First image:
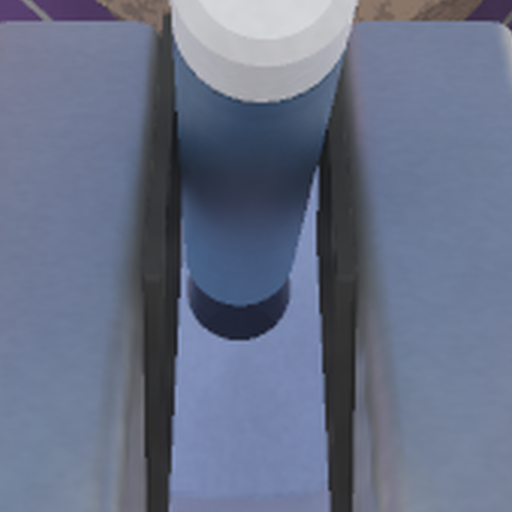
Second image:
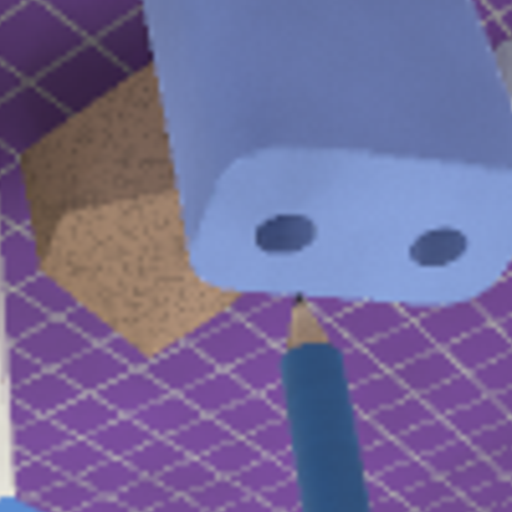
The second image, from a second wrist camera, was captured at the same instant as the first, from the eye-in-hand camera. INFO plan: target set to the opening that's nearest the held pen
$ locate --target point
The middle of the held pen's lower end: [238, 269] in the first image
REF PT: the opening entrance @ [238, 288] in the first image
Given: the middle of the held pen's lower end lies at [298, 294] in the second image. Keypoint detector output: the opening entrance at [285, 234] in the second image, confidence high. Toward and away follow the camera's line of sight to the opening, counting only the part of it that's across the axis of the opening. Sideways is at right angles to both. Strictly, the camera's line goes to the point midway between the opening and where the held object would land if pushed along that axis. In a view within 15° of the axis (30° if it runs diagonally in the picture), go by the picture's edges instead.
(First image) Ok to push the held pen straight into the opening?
Yes. It's lined up and straight, so push it straight in.
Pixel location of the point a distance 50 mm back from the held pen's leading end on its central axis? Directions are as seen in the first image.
[247, 163]
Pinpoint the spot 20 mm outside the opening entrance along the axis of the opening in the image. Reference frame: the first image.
[237, 248]
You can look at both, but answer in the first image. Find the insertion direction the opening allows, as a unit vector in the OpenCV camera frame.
[0.00, 0.27, 0.96]
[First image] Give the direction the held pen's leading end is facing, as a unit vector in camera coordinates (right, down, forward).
[-0.02, 0.24, 0.97]
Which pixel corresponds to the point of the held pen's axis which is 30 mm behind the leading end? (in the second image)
[332, 485]
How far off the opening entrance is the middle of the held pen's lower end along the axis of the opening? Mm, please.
11 mm
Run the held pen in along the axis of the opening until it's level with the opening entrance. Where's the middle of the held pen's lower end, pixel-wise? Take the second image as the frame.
[285, 234]
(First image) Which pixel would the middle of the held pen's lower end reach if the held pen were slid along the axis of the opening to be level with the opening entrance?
[238, 289]
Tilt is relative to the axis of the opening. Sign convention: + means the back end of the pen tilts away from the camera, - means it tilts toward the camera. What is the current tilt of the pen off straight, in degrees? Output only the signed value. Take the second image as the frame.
-2
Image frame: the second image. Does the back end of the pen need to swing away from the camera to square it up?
Yes
